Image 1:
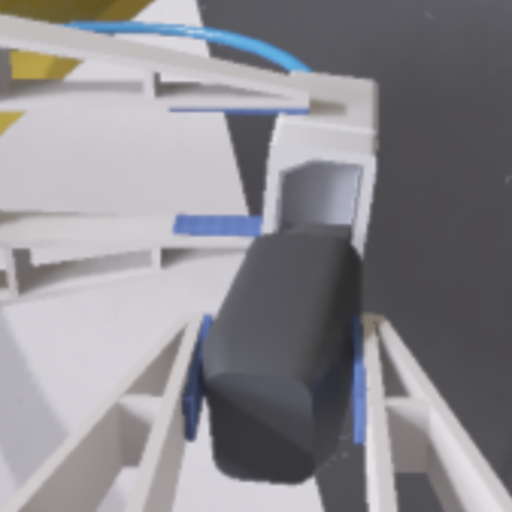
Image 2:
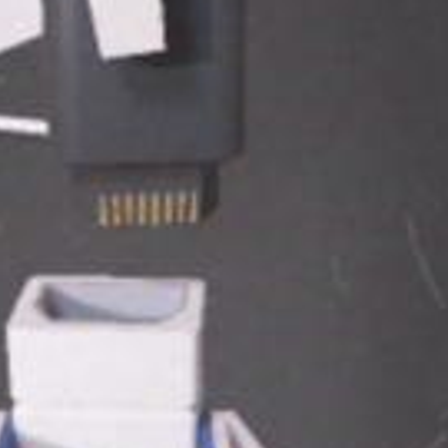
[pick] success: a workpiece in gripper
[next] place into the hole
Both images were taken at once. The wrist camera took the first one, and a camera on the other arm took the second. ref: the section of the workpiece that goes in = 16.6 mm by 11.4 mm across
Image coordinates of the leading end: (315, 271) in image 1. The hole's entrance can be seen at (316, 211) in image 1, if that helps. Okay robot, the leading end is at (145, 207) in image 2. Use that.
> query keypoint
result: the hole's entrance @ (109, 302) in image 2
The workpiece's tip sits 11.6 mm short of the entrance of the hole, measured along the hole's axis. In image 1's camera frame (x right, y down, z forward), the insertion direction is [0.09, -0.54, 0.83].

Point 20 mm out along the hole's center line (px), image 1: (308, 273)
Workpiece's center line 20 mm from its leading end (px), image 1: (290, 341)
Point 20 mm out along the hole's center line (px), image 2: (106, 138)
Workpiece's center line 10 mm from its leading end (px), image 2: (144, 125)
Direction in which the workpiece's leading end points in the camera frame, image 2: [0.01, 0.81, 0.58]
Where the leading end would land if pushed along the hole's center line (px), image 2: (146, 300)
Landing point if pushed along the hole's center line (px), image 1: (319, 235)
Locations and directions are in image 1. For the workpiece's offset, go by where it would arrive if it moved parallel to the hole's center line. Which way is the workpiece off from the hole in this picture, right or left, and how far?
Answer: Right, 1 mm
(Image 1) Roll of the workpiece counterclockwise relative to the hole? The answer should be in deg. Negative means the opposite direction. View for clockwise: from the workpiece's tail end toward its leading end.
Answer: 8
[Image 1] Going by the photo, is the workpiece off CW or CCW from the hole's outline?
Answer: It's off 8° CCW.
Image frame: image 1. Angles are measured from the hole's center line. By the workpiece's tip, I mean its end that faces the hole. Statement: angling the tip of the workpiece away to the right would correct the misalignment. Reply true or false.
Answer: false
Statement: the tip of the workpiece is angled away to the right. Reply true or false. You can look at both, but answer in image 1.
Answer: true
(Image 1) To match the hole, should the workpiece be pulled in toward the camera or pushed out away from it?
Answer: Pulled in
